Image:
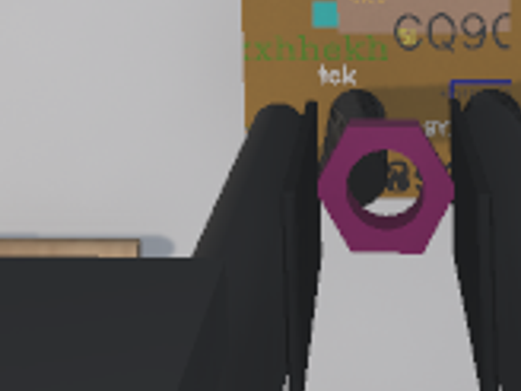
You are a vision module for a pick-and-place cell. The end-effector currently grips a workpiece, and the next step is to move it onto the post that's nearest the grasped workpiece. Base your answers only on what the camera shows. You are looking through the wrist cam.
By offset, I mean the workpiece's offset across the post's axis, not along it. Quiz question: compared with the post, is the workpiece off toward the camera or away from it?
Toward it
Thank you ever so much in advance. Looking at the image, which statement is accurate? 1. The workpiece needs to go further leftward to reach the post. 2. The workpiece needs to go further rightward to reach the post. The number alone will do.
1
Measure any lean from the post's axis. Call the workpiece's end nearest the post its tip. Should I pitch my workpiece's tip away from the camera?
No.
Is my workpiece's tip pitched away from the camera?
Yes.
